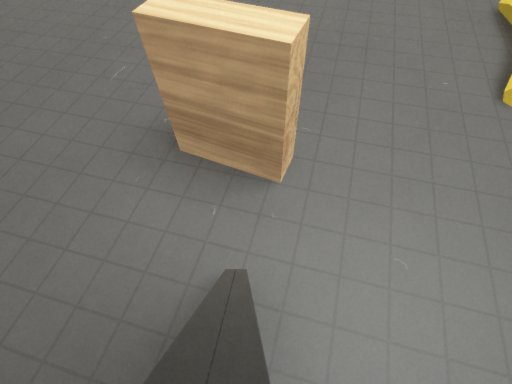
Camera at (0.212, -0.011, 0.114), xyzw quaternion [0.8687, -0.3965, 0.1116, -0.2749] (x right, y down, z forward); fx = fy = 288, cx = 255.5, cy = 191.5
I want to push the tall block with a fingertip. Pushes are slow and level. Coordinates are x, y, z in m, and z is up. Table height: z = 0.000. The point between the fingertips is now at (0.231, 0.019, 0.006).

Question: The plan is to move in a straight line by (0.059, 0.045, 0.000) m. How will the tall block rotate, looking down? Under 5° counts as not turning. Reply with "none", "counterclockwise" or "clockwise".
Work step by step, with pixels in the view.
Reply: The push goes from (236, 280) to (252, 138).
In the view, it goes mostly up.
The center of mass is at (229, 99). Projected to the push's height, it's at (234, 145).
The push's line passes right of the center of mass.
Pushing up, right of the center of mass, turns it counterclockwise.
Answer: counterclockwise

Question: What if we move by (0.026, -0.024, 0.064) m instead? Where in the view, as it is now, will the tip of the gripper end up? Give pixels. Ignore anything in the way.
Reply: (388, 157)

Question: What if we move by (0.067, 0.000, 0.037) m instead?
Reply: (355, 110)

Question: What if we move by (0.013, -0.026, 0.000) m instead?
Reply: (313, 301)

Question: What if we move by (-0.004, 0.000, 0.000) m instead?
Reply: (229, 288)
